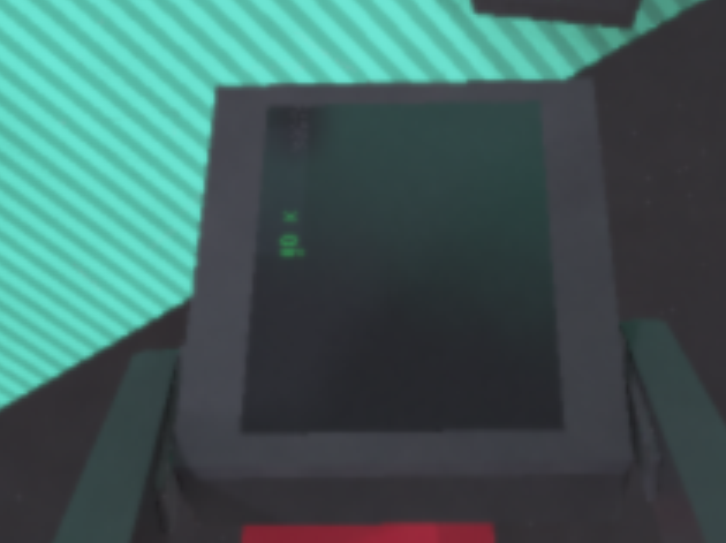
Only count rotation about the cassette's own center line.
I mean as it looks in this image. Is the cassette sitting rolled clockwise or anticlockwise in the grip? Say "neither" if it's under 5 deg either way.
neither

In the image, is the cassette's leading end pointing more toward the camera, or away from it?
away
